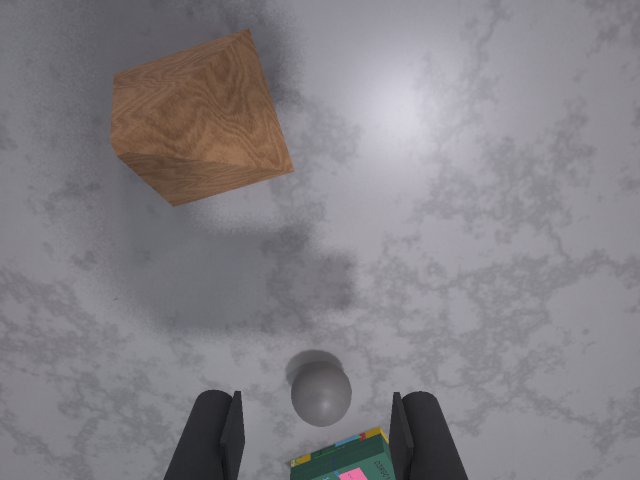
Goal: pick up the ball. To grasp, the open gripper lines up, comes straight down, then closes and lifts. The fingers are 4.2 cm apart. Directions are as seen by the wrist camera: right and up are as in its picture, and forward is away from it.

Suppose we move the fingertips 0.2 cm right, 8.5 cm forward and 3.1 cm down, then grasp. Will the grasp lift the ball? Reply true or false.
true

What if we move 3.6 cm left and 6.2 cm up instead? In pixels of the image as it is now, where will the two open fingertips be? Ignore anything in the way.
(117, 199) and (265, 200)

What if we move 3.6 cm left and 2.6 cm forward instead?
(158, 381) and (276, 382)

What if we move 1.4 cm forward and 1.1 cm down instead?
(252, 429) and (382, 430)

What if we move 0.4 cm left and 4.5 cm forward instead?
(257, 363) and (360, 364)

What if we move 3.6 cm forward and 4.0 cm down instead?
(262, 475) and (372, 475)
